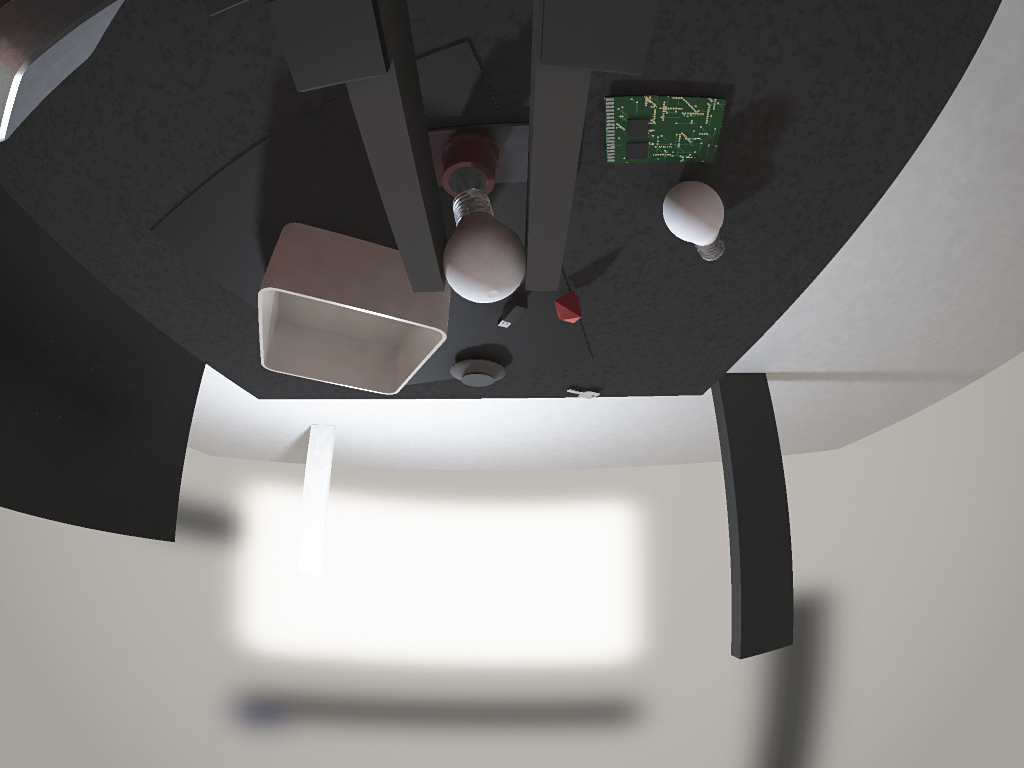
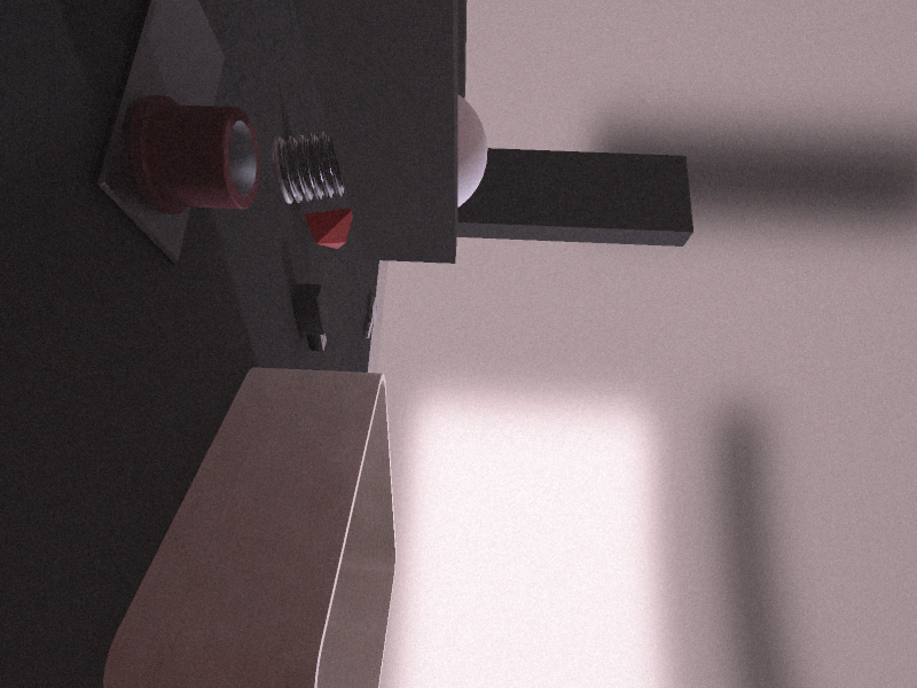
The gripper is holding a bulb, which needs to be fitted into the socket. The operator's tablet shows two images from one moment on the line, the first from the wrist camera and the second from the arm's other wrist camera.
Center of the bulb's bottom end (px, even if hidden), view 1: (470, 201)
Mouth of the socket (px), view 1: (468, 181)
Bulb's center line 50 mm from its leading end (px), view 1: (490, 286)
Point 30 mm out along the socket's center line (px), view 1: (463, 227)
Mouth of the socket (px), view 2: (243, 159)
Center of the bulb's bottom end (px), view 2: (280, 171)
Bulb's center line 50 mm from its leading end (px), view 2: (471, 145)
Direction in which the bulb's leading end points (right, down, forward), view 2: [-0.99, 0.16, -0.06]
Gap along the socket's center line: 7.7 mm
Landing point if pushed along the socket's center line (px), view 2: (251, 170)
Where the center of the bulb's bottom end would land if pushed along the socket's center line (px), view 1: (471, 191)
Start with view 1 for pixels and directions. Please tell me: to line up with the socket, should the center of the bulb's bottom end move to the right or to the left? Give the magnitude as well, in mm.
Left, 2.0 mm
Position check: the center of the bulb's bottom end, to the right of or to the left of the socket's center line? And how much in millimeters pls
Right, 2.0 mm
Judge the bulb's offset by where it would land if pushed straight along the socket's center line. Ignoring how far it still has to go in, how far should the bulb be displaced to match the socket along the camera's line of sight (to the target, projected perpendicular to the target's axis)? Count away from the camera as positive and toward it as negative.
-5.6 mm
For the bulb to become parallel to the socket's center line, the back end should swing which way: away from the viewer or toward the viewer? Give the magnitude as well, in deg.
Away, 2.3°
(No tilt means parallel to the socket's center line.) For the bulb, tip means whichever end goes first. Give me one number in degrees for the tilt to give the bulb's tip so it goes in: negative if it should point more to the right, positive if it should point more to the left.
-12.1°
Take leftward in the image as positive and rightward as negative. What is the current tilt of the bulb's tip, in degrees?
12.1°
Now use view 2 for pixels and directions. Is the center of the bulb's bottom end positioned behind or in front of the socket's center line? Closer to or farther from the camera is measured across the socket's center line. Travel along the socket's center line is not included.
Behind
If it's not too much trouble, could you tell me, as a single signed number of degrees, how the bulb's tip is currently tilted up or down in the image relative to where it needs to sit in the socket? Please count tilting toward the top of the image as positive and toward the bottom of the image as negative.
-9.9°
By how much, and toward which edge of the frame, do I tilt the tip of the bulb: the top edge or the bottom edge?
9.9° toward the top edge
